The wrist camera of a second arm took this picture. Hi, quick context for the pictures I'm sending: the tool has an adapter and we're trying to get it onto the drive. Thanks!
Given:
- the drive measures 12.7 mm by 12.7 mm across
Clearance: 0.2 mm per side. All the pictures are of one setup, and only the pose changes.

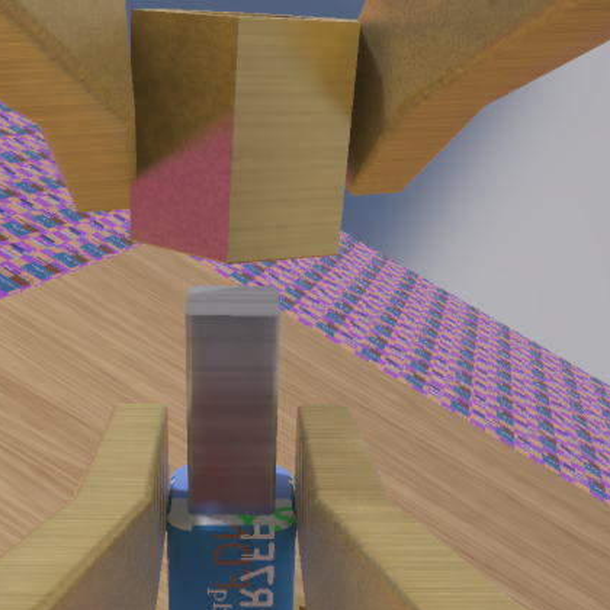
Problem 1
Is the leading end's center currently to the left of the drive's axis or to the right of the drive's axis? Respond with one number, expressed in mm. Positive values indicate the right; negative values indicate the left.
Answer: 1
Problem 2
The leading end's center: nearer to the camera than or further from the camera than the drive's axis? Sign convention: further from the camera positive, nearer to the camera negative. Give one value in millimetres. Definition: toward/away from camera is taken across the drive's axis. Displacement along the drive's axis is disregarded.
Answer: -5
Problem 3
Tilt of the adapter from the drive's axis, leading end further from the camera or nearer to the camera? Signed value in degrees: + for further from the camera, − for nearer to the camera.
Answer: 0
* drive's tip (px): (232, 300)

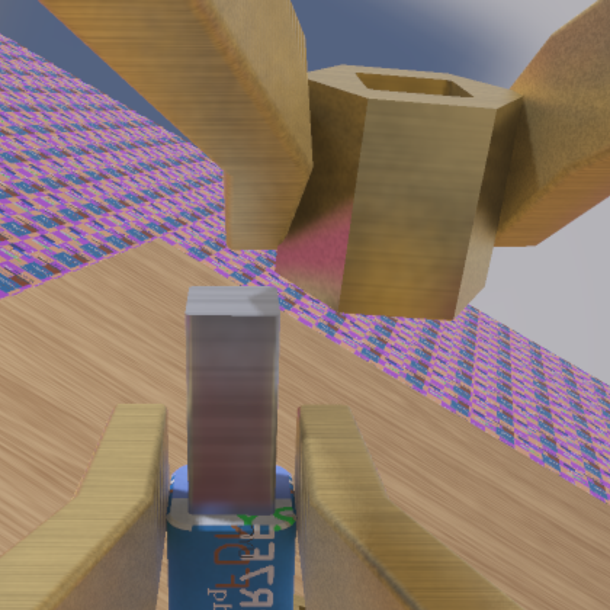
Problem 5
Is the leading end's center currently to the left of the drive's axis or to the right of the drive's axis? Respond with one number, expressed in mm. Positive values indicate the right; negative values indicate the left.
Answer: 20
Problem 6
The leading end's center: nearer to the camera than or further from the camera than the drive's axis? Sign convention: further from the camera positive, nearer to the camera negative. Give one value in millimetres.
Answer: 3
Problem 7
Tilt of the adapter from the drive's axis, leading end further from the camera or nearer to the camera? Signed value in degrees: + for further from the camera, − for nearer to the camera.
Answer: 4
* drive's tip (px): (232, 300)

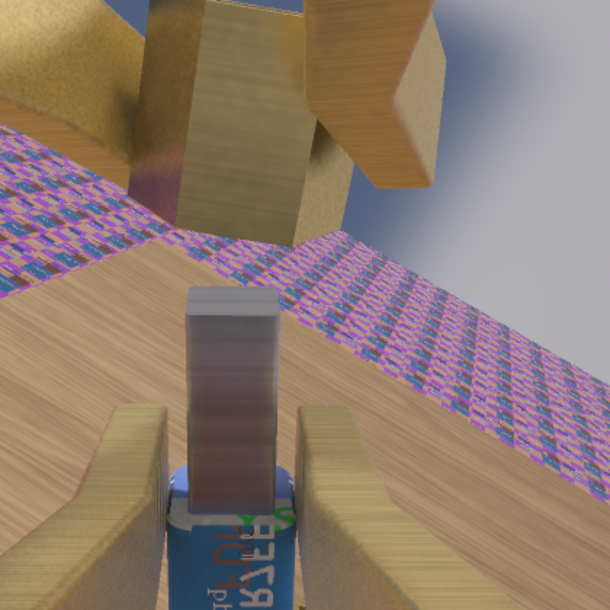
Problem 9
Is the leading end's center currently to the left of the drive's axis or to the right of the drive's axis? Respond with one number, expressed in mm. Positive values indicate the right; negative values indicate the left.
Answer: 0
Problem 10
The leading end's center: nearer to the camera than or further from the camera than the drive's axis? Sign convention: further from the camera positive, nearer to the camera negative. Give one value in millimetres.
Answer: 3
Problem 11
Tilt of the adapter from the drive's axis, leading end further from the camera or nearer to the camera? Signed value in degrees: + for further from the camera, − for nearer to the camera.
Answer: 0
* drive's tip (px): (232, 300)

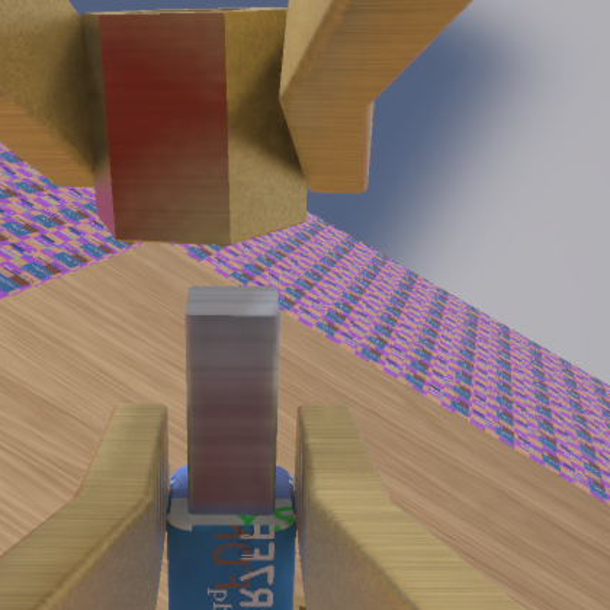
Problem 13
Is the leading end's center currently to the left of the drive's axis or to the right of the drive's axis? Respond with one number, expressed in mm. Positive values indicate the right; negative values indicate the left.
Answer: -5
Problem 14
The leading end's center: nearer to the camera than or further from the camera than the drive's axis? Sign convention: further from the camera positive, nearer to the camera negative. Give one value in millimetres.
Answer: 2
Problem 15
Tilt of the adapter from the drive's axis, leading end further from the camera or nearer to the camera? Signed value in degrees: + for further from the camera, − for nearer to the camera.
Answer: 0
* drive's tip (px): (232, 300)

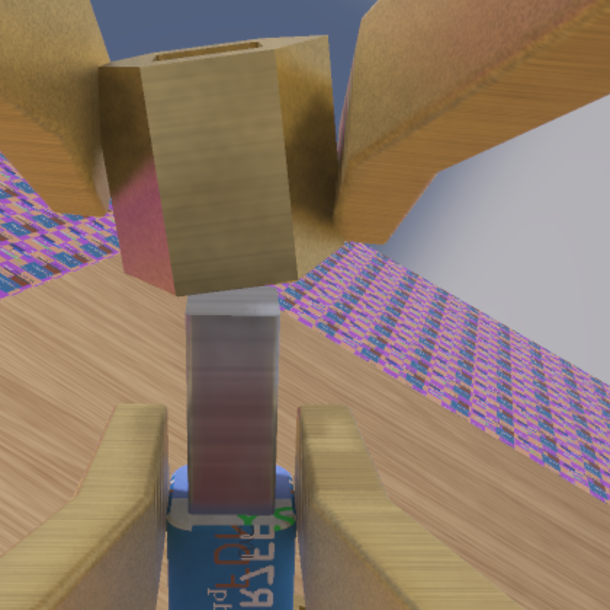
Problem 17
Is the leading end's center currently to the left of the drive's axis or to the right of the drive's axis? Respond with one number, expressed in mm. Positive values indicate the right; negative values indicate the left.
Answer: 0
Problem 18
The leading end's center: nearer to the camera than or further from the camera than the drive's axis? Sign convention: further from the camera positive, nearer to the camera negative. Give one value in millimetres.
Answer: -3
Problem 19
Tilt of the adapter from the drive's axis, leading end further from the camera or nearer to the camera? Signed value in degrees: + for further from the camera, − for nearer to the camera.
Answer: 0
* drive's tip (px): (232, 300)

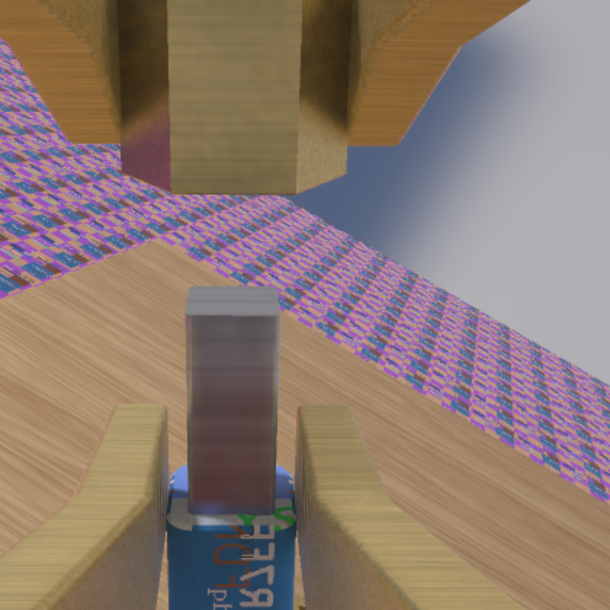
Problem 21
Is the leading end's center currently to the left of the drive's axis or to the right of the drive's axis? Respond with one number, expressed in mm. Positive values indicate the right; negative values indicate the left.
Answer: 0
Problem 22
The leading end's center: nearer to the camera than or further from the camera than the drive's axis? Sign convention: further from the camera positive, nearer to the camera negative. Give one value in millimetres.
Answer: 0
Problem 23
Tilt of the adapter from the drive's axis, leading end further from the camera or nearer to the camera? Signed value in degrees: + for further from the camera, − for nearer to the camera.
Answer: 0
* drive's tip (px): (232, 300)

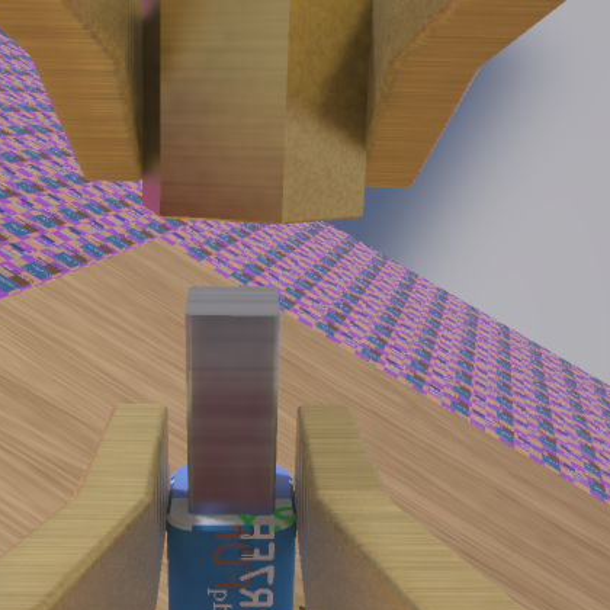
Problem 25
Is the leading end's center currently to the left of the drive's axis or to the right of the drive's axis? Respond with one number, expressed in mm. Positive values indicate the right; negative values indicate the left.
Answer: 2
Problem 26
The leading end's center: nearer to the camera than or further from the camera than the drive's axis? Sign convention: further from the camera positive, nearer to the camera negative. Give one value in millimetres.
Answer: -4
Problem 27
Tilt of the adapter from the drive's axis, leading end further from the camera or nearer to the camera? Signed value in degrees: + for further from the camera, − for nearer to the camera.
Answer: -8
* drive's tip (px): (232, 300)

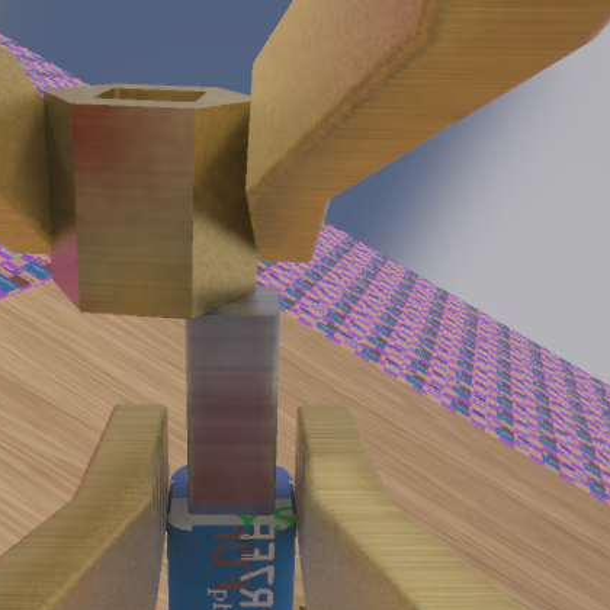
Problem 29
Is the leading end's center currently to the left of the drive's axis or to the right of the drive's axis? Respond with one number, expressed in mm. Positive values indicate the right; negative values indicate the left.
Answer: -11
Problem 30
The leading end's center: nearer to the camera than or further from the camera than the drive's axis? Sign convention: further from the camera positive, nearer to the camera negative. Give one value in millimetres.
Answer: 5
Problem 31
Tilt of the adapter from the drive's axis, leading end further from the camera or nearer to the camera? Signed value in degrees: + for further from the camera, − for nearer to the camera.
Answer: 0
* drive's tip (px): (232, 300)
